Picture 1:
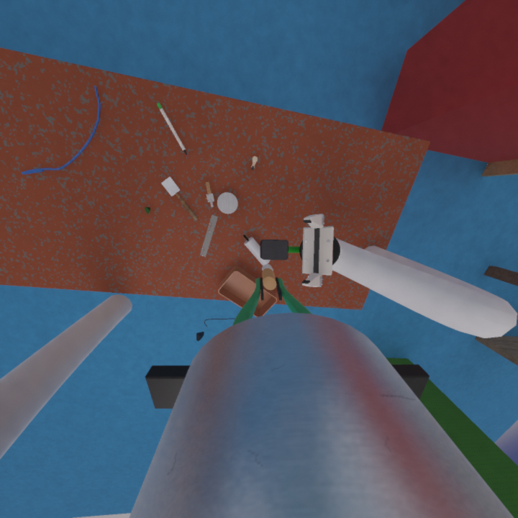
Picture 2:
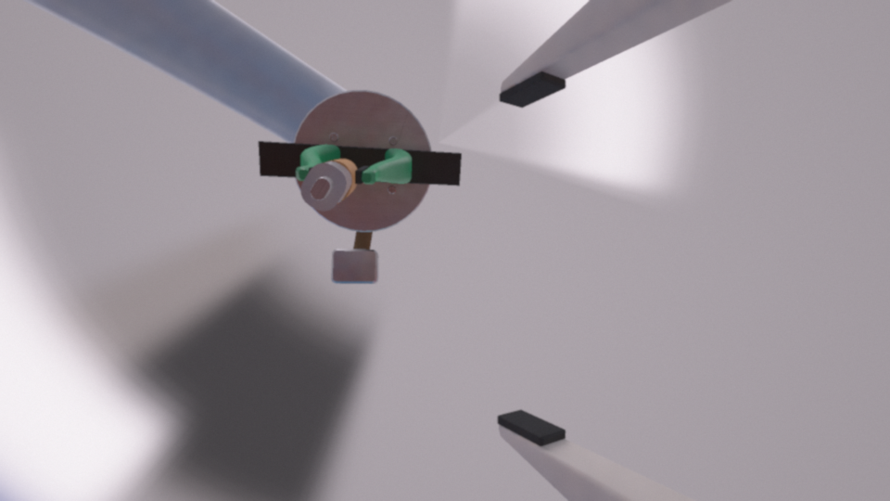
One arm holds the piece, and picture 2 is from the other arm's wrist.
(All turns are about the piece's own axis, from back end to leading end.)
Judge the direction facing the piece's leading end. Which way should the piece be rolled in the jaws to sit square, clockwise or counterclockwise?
counterclockwise

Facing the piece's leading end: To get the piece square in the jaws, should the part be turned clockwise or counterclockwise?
counterclockwise

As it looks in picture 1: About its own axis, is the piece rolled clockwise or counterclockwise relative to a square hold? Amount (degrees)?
31° counterclockwise

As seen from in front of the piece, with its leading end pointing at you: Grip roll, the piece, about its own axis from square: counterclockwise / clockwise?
clockwise
